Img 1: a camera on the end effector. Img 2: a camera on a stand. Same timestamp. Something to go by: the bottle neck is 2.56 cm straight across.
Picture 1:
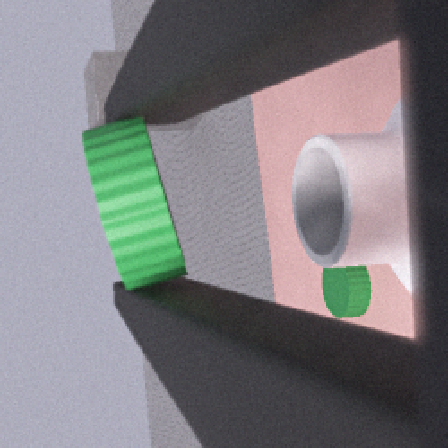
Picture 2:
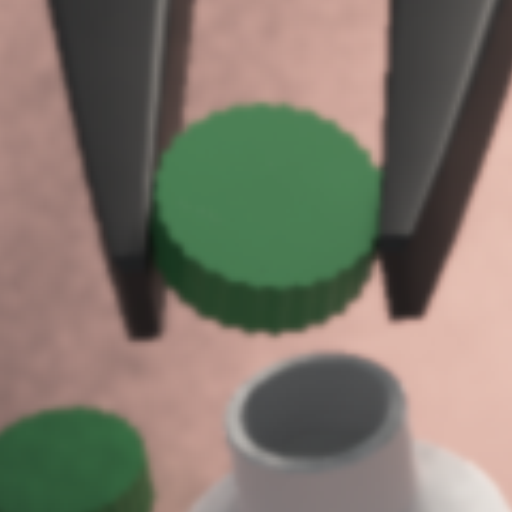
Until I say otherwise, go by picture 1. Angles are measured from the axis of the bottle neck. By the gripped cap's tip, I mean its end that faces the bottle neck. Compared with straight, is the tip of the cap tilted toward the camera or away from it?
The tip is tilted 16° toward the camera.
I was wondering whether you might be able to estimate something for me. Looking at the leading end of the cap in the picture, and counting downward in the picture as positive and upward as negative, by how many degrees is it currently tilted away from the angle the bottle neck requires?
-13°
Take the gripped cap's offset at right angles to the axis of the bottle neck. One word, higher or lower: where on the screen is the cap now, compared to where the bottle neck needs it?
higher
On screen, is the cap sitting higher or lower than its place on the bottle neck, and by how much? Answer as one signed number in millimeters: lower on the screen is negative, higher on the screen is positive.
+2.8 mm
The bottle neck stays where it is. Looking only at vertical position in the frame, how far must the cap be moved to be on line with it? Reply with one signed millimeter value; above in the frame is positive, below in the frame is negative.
-2.8 mm
